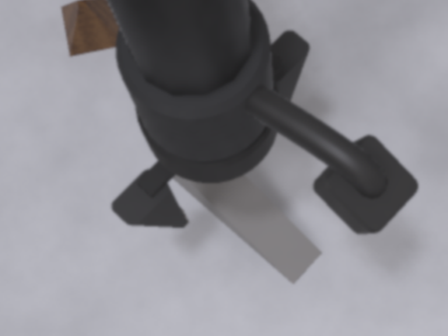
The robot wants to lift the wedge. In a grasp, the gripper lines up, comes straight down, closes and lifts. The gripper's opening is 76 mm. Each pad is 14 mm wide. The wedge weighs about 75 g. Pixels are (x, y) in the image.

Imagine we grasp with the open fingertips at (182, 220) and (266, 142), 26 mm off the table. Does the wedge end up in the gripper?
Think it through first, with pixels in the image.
Way in: clear.
The fingers overlap it by 9 mm from their tips.
Width at the pads: 29 mm
Once gripped, the pads press on it head-on.
Weight: about 75 g
Center of mass: (224, 191), 2 mm horizontally from the middle of where it's gripped
The pads can hold that.
Answer: Yes
